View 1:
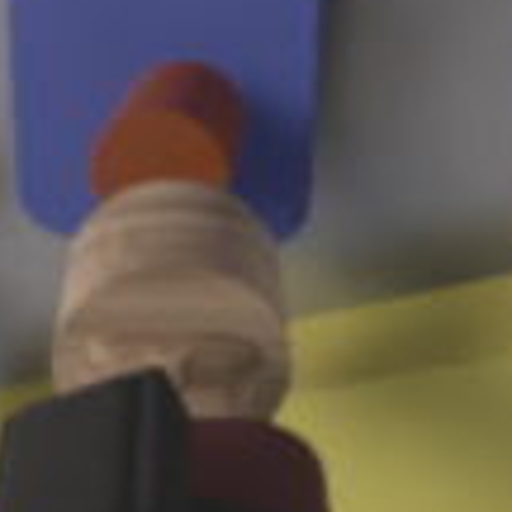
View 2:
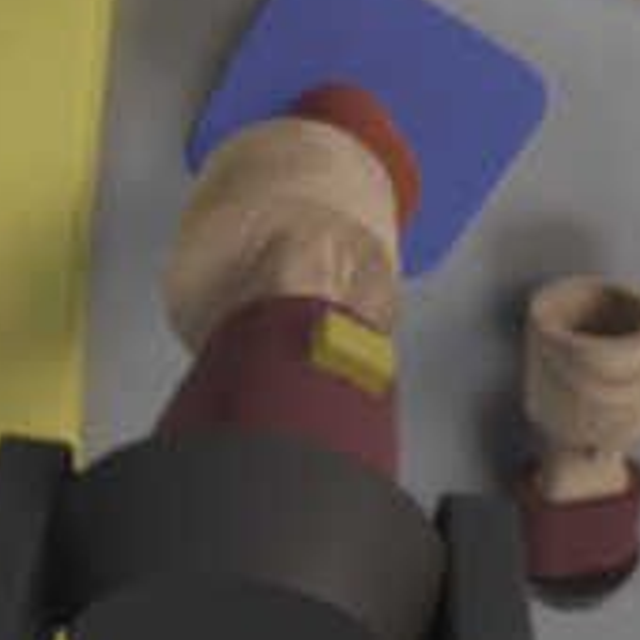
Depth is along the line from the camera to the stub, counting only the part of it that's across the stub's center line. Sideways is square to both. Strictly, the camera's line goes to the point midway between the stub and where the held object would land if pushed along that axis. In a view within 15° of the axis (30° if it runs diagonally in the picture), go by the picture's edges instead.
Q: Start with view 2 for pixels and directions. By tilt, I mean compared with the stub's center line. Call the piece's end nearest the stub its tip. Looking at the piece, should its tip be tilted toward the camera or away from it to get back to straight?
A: away
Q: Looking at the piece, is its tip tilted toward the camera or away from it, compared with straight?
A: toward
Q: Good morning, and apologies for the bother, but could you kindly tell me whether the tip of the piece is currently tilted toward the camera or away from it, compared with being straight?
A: Toward
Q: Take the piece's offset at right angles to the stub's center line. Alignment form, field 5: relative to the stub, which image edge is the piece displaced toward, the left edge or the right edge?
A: Left edge
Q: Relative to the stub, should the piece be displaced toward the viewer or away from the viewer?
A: Away from the viewer
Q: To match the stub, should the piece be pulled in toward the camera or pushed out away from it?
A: Pushed out
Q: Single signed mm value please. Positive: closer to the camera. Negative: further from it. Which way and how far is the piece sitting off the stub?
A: 4
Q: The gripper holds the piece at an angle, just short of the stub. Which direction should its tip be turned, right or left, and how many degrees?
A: Left, 9 degrees
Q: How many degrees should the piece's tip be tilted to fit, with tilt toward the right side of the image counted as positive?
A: -9°
